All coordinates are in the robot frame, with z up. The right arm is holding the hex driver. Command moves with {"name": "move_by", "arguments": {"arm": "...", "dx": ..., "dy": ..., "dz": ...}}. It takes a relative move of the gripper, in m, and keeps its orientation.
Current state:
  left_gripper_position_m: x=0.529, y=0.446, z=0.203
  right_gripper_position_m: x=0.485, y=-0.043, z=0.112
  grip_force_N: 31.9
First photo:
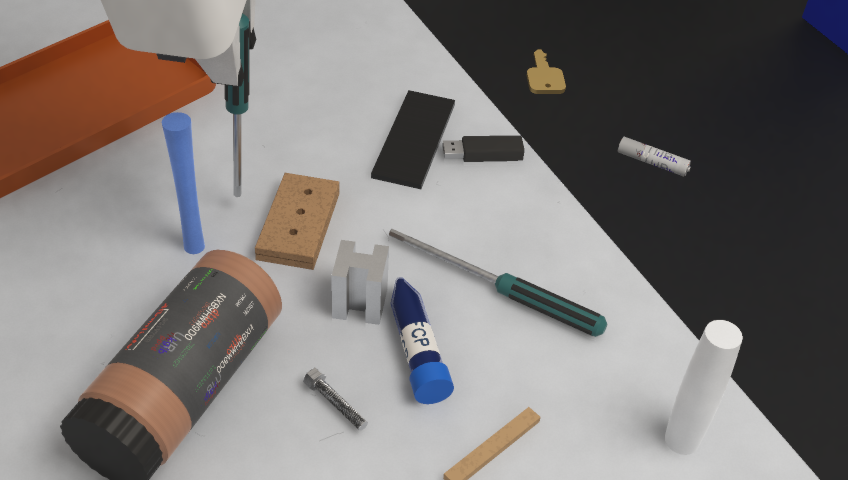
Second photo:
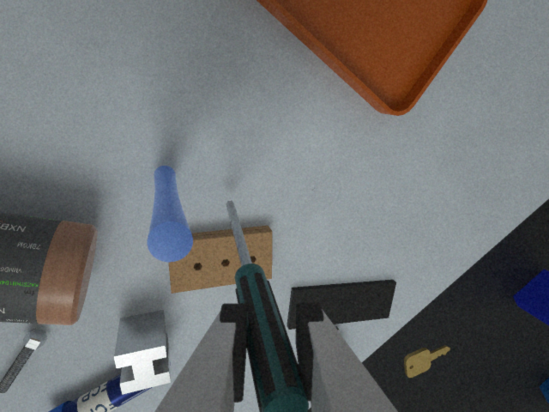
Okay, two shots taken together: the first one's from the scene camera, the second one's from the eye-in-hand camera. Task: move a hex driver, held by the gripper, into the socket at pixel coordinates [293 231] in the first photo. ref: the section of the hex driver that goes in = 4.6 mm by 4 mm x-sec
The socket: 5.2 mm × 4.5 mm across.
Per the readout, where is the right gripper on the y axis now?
-0.043

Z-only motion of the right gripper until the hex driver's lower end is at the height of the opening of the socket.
{"name": "move_by", "arguments": {"arm": "right", "dx": 0.000, "dy": 0.000, "dz": -0.001}}

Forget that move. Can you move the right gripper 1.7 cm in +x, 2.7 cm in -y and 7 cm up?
{"name": "move_by", "arguments": {"arm": "right", "dx": 0.017, "dy": -0.027, "dz": 0.070}}
